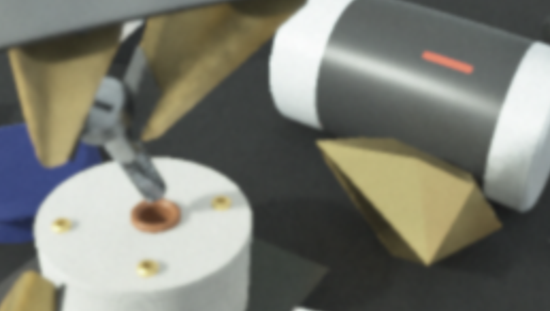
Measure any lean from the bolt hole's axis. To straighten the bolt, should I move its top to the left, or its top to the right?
Top to the right

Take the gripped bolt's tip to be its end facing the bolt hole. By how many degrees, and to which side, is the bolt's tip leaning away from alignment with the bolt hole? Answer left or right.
16 degrees, right

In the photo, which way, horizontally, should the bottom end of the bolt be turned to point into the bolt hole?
Left

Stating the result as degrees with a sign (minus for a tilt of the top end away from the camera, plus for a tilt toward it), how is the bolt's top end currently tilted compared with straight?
+27°
